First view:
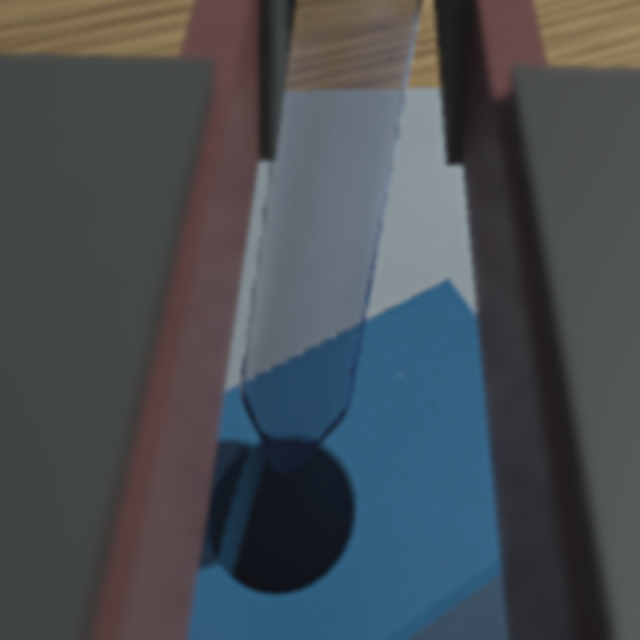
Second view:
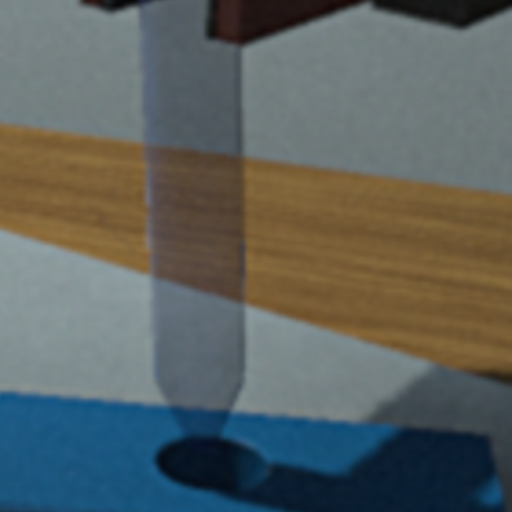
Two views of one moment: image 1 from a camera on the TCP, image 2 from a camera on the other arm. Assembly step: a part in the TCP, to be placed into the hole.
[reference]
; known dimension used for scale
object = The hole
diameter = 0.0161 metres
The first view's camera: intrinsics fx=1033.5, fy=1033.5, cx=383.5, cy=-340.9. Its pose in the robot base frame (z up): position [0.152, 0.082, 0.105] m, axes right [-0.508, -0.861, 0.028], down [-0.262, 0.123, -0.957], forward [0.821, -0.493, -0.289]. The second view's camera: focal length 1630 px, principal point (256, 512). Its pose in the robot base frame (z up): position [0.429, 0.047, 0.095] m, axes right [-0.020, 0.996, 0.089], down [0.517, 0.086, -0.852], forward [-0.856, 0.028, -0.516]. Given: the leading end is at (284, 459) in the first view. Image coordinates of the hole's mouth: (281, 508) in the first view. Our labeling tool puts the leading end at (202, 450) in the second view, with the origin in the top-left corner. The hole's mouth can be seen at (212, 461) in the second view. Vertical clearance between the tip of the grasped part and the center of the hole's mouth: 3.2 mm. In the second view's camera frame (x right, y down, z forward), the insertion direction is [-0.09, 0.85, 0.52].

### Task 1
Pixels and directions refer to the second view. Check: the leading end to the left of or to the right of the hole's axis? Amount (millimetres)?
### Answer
1.6 mm left
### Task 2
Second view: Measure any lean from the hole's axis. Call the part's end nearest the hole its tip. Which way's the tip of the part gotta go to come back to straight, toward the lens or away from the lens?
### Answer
Away
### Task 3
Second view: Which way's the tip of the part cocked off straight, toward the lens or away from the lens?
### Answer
Toward
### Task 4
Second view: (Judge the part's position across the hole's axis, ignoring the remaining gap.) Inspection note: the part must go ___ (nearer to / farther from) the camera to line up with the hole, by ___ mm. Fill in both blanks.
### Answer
Farther from, 2.5 mm
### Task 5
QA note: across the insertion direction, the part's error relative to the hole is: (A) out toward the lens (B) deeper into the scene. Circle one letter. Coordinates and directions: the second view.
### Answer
A
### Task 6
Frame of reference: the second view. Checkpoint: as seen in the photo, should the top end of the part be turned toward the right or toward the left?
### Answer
right
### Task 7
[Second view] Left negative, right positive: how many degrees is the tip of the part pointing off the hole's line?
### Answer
6°
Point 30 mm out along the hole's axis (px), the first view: (281, 298)
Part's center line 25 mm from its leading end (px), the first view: (311, 287)
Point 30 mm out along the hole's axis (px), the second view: (229, 265)
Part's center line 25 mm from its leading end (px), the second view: (197, 279)
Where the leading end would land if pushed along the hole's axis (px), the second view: (200, 469)
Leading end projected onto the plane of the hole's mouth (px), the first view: (284, 480)
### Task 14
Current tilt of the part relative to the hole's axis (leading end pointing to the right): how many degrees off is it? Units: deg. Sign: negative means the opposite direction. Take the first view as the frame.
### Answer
-6
